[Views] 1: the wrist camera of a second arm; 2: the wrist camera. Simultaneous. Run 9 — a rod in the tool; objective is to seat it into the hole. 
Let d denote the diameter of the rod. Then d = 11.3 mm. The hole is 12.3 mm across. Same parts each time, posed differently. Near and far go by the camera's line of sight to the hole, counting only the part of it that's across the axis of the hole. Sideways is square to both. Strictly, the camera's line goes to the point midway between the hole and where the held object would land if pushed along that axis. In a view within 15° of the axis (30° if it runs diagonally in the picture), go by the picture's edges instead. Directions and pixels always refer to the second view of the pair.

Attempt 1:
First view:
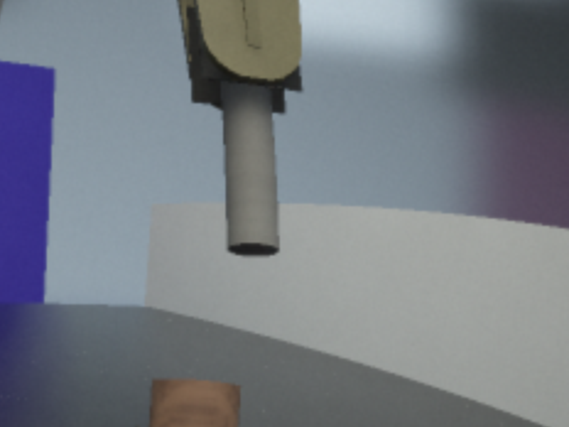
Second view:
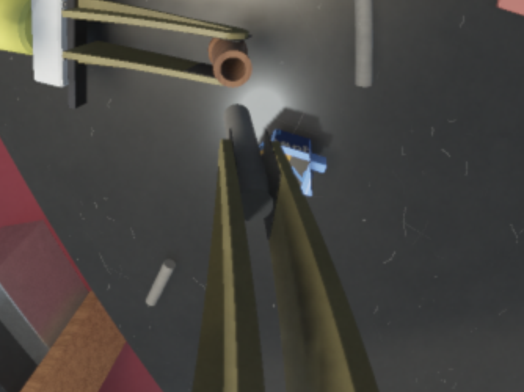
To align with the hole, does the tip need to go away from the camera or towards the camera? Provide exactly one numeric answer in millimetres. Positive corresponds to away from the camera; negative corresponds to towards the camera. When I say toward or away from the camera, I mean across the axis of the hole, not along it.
-10.5

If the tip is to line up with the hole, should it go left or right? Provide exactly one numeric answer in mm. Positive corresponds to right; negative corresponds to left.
3.4

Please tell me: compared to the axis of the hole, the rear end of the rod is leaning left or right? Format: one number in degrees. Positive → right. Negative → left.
0

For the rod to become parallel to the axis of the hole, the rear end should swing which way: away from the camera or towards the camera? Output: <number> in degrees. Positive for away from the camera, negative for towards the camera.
2

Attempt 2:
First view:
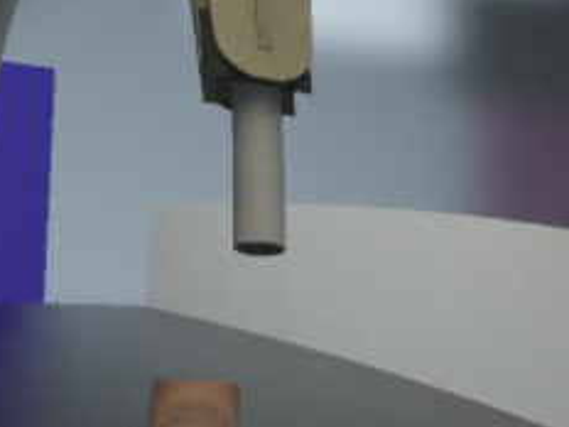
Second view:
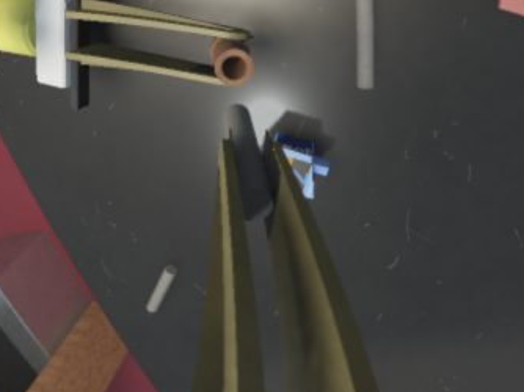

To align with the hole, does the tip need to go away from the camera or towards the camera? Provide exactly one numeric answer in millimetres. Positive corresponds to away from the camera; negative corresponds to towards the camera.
-11.7

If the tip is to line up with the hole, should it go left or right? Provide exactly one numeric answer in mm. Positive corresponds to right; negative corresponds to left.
3.9

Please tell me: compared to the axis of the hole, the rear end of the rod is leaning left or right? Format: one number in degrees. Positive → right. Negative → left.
0

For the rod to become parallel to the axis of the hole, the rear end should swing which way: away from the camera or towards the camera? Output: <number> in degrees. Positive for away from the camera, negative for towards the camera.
0

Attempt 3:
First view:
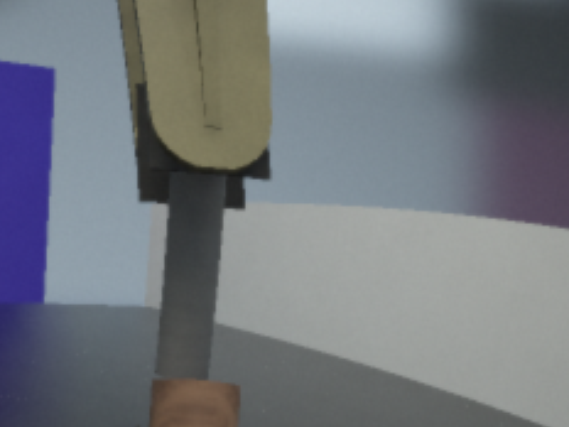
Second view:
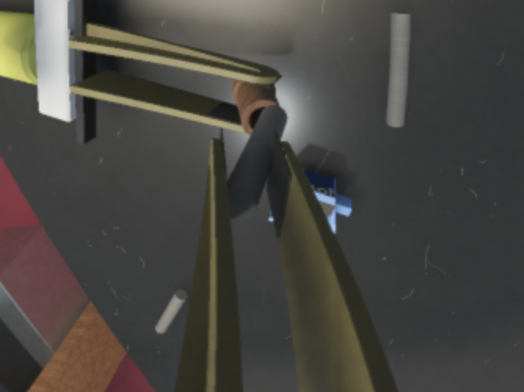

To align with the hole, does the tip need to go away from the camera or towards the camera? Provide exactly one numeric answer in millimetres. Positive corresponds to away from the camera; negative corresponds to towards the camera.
0.5

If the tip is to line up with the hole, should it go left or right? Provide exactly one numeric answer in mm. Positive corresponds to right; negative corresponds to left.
-4.9

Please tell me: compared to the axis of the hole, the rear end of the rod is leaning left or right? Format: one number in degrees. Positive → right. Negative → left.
-16

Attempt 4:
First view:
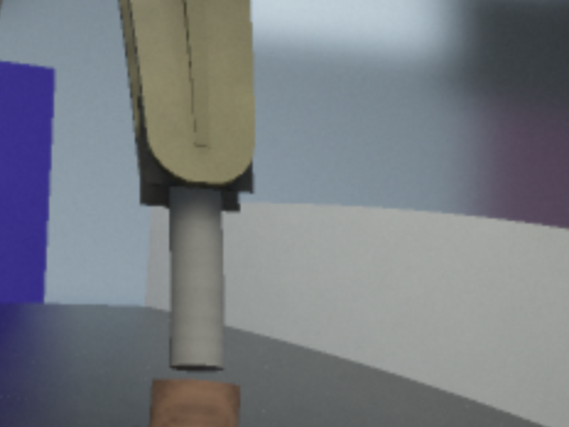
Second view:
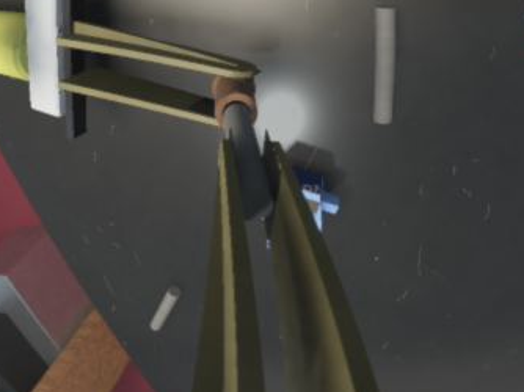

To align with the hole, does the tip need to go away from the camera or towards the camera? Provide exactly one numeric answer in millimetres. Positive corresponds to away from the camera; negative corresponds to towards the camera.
0.1

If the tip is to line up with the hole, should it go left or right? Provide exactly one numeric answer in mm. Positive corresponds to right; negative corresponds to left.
0.0

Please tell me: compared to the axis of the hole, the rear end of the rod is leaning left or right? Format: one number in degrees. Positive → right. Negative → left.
2

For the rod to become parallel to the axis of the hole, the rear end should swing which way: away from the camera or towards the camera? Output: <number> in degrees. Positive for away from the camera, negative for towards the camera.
2

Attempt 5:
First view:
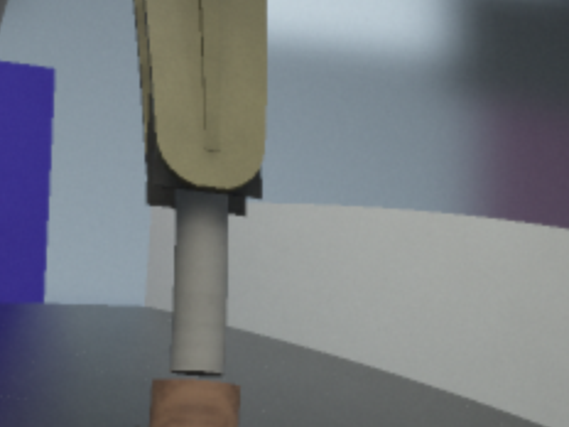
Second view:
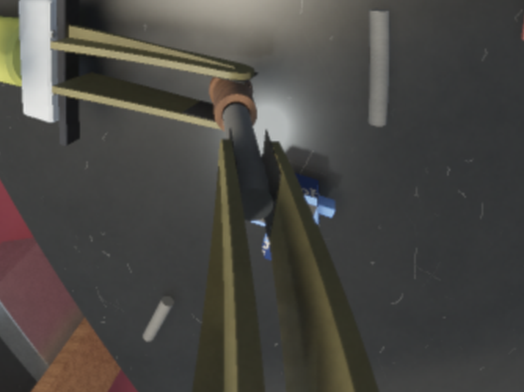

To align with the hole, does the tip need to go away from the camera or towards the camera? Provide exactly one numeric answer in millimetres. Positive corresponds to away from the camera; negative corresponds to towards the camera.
0.0

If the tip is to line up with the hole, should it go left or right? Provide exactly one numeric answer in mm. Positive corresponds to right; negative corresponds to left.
0.1

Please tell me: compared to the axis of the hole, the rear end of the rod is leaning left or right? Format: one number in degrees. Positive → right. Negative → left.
0

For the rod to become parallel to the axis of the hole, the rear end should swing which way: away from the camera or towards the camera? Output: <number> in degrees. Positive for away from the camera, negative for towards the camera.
0

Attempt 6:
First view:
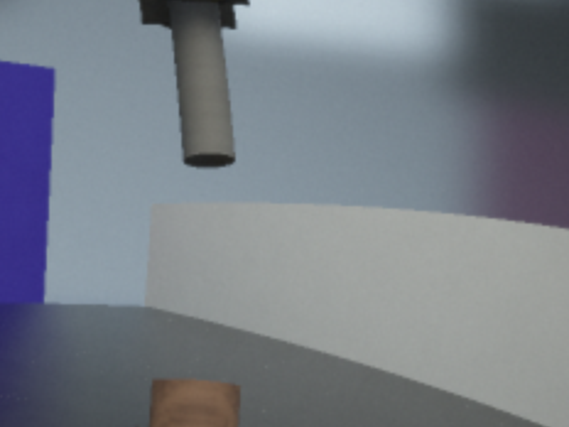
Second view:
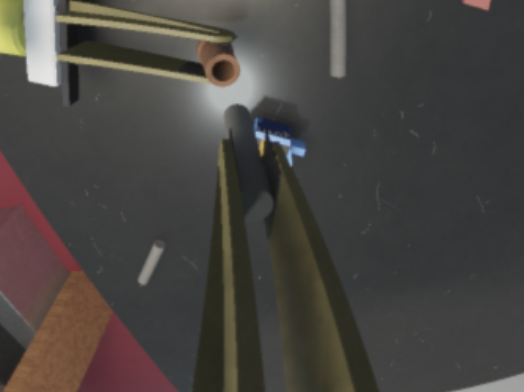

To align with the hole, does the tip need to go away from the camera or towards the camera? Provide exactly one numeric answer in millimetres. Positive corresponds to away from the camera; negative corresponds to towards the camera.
-0.4

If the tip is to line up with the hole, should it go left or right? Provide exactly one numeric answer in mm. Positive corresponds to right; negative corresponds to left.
1.8

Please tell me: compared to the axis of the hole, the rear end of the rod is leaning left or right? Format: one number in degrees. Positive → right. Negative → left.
-3

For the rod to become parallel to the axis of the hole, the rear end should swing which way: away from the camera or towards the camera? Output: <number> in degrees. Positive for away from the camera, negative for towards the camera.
7
